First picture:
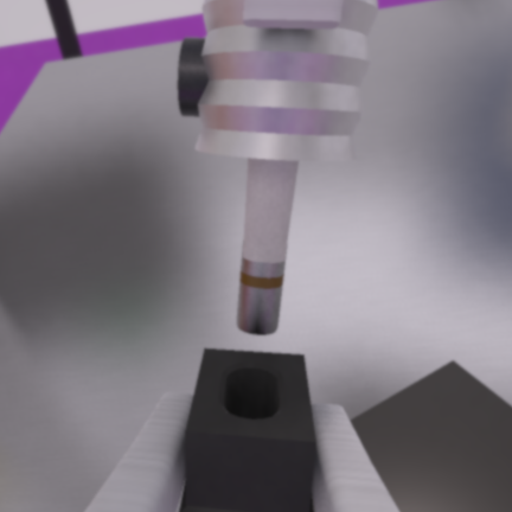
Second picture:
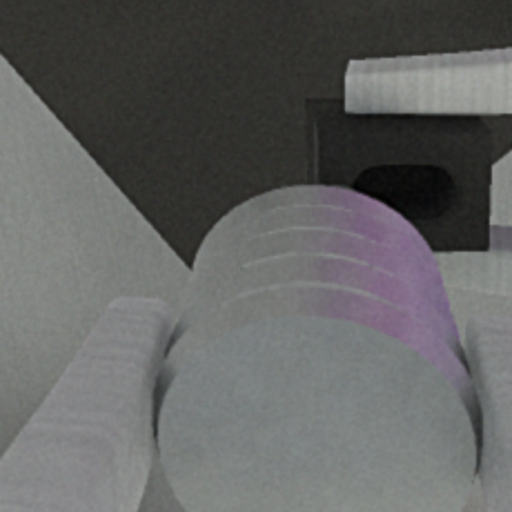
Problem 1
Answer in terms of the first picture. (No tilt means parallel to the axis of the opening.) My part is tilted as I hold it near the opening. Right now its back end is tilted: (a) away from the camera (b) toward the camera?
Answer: a
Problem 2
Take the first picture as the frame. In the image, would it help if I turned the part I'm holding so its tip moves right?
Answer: Yes
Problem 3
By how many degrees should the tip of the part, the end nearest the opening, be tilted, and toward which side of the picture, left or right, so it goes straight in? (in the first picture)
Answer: 3° to the right
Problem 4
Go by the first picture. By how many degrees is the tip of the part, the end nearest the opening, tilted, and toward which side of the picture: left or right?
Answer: 3° to the left
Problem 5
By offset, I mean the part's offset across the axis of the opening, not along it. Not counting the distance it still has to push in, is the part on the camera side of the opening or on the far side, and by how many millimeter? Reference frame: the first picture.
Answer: On the far side, 17.6 mm.
